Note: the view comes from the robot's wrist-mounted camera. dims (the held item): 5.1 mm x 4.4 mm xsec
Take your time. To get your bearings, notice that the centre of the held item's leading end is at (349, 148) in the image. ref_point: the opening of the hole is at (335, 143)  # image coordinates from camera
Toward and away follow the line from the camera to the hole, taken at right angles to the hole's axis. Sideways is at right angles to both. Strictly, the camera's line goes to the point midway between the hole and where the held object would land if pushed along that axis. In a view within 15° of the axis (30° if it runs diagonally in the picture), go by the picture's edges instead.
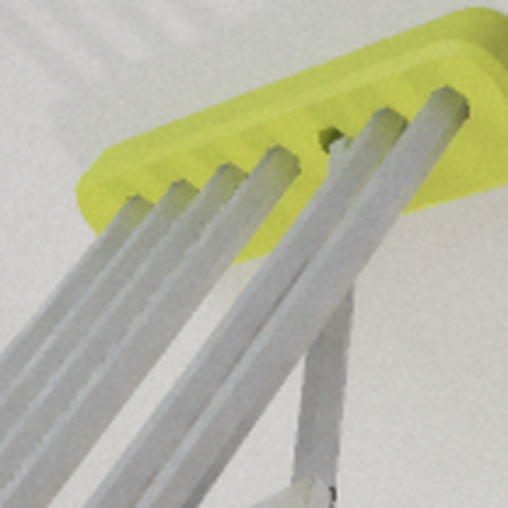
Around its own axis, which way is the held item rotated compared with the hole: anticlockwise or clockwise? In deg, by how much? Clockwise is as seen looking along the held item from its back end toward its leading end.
Unclear from this view: somewhere between 14° clockwise and 16° anticlockwise. I'd look again from closer, or from another side.
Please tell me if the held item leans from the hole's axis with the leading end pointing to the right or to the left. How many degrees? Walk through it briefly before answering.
Leading end at (349, 148)
50 mm back along its center line: (315, 470)
If it were straight, that would be at (147, 422)
The difference has a component of 161.5 px to the right
At about 9.12 px/mm, that's 161.5 / 9.12 = 17.7 mm
Its back end leans asin(17.7 / 50) = 21° that way, so its leading end points to the left
Answer: Left, 21°
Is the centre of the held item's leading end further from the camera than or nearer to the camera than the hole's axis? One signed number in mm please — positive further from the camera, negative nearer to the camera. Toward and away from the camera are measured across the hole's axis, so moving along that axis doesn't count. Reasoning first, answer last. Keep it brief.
Leading end at (349, 148), hole at (335, 143)
Gap along the axis ≈ 1.0 mm
Pushed straight in, it lands at (352, 144)
Its miss has a component of 9.9 px nearer to the camera
Scale that way ≈ 5.43 px/mm
Offset = 9.9 / 5.43 = 1.8 mm
Answer: -1.8
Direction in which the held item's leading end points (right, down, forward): [0.09, -0.81, 0.58]
